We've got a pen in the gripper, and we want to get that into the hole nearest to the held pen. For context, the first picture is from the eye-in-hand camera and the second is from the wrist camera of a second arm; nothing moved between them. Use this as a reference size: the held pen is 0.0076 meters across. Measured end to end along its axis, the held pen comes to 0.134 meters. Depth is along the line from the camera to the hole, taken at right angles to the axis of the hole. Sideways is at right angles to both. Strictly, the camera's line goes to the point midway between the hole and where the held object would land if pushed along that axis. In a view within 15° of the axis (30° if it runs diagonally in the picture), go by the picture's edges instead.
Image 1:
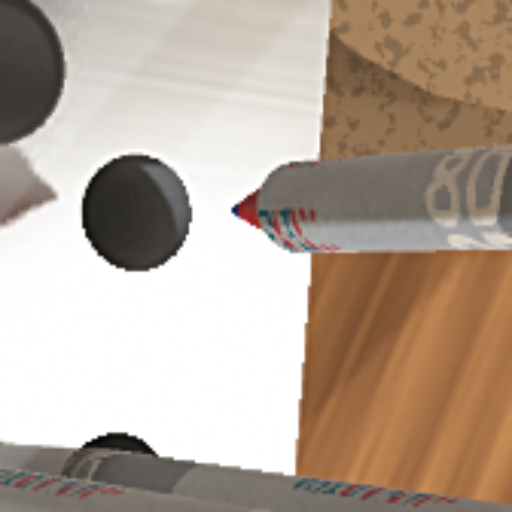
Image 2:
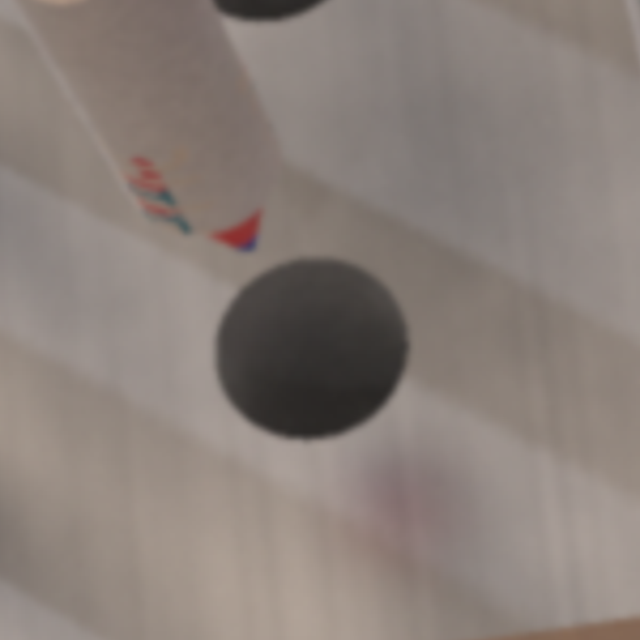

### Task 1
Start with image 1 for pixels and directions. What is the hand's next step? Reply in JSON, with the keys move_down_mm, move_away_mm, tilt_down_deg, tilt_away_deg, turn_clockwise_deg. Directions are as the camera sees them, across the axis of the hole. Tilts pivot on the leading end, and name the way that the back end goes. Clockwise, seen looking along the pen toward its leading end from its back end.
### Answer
{"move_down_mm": -0.1, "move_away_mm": -0.7, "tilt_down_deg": 0, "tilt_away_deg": 0, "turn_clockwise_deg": 0}
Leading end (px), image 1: (234, 210)
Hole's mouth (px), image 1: (137, 213)
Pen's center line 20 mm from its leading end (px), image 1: (356, 204)
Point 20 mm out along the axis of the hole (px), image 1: (243, 209)
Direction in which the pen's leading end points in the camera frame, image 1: [-0.67, 0.00, 0.74]
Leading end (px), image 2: (247, 245)
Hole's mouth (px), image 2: (311, 348)
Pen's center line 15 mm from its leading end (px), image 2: (182, 125)
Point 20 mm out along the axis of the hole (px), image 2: (234, 211)
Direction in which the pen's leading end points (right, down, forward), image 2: [-0.01, 0.27, 0.96]
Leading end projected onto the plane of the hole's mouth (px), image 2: (313, 360)
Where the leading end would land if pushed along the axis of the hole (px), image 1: (144, 213)
